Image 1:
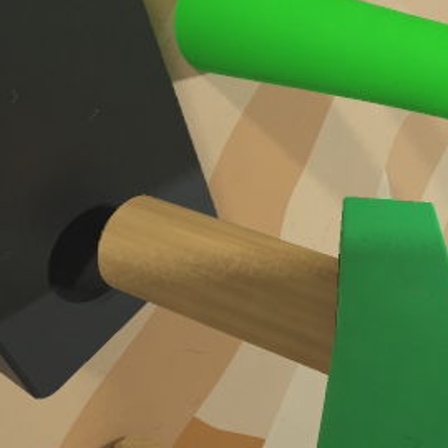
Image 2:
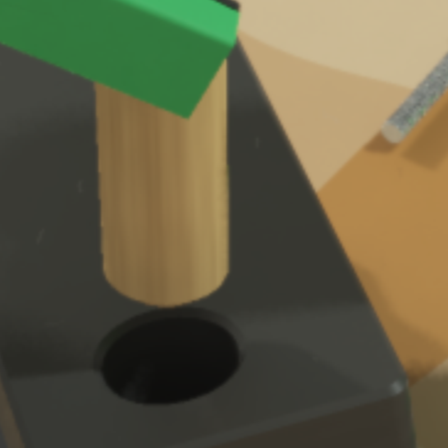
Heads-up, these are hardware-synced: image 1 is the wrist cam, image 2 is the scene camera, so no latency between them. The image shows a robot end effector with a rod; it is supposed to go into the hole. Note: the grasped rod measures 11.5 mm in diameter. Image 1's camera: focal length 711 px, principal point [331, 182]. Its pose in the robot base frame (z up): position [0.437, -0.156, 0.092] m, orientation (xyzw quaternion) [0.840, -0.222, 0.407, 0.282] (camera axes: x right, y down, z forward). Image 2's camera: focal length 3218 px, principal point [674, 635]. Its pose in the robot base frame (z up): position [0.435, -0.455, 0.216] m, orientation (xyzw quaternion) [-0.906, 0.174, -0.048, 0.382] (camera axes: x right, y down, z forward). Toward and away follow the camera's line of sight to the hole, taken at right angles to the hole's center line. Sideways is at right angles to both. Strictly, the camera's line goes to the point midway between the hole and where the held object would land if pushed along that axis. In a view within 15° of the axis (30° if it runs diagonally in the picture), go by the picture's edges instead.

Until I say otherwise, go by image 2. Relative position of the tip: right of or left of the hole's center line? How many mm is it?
1 mm right
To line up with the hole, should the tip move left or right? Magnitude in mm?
1 mm left
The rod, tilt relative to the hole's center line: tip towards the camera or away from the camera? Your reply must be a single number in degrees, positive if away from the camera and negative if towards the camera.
2
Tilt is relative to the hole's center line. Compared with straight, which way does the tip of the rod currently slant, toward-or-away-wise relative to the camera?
Away from the camera
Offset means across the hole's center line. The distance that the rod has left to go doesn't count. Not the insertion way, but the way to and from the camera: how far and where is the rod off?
5 mm too far from the camera
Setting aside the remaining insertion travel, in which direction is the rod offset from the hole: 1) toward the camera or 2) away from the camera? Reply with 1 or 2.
2
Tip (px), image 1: [126, 239]
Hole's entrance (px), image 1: [97, 257]
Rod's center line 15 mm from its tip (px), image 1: [230, 277]
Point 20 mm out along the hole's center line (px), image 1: [212, 319]
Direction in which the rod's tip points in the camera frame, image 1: [-0.88, -0.25, 0.40]
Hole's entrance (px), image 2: [169, 355]
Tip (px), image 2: [166, 274]
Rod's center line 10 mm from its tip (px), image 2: [163, 188]
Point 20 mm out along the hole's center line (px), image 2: [134, 182]
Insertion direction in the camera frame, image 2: [0.05, 0.71, 0.70]
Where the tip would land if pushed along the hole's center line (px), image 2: [175, 322]
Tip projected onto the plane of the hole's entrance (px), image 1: [95, 223]
